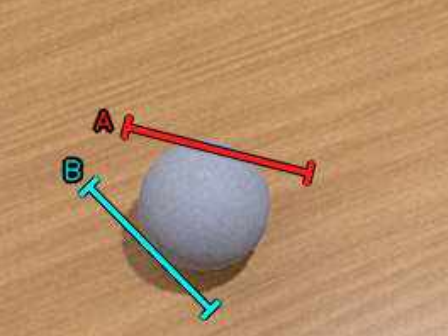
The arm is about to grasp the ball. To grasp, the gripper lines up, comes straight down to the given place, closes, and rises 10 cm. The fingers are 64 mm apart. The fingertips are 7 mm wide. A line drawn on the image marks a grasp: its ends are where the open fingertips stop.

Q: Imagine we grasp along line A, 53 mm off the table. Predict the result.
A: The fingers miss it, and close on air.
